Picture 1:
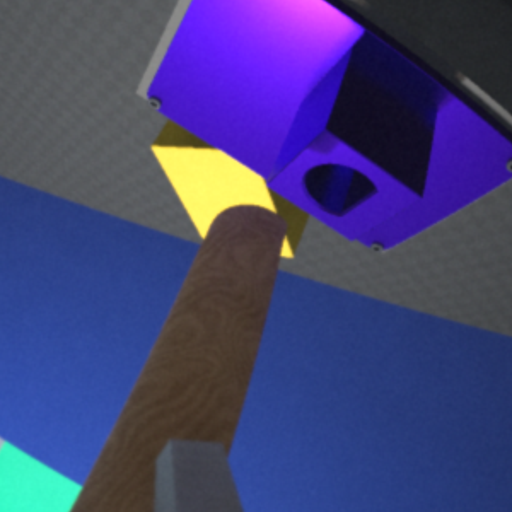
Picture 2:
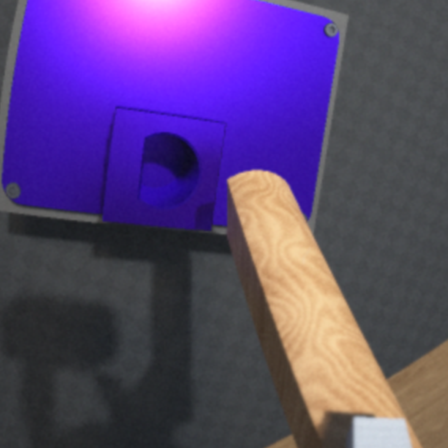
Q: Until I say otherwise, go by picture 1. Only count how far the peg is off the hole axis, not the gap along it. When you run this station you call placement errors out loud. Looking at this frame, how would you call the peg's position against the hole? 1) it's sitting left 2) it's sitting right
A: 1

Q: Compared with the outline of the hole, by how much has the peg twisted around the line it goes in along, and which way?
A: Anticlockwise, 12.6°.

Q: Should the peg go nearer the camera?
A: No

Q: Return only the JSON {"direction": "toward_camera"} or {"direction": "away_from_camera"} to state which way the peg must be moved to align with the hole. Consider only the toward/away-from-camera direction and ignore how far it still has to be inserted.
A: {"direction": "away_from_camera"}

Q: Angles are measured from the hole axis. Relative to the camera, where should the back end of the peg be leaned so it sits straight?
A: Away from the camera

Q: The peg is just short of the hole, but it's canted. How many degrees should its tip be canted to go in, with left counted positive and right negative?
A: -6.1°

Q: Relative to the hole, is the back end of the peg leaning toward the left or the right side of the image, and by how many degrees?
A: Toward the right side, 6.1 degrees

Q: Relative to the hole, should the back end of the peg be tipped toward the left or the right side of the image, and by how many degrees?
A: Toward the left side, 6.1 degrees
